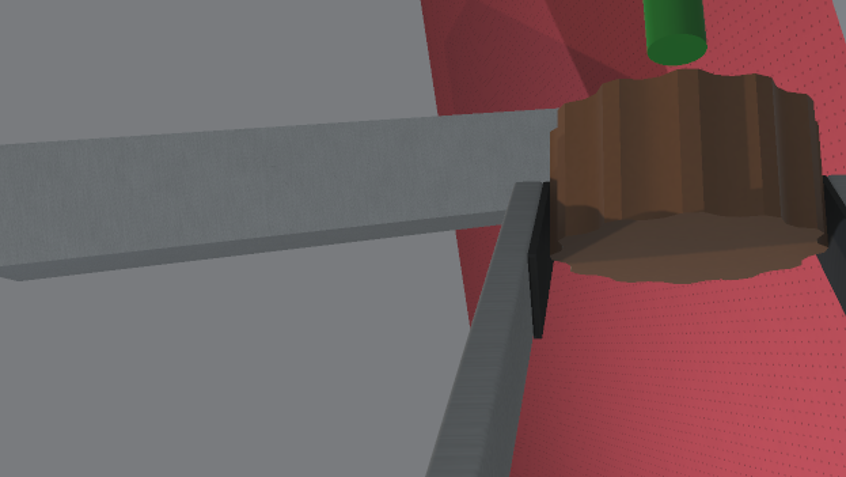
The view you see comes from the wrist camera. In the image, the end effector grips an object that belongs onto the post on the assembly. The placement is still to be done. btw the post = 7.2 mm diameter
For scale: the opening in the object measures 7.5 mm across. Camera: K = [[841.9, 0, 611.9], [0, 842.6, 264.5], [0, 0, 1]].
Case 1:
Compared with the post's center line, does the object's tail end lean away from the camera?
Yes
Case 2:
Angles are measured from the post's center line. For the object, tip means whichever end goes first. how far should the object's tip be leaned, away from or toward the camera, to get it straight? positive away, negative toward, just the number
+2.2°
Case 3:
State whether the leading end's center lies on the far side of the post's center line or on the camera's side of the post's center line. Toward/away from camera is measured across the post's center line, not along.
Far side
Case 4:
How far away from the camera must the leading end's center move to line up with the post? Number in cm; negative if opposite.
-0.20
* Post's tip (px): [677, 50]
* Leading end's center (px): [682, 130]
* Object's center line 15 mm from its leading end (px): [687, 253]
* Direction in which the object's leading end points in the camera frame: [-0.02, -0.97, 0.24]
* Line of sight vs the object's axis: 67.1°
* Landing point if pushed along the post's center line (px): [676, 59]
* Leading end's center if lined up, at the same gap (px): [683, 122]
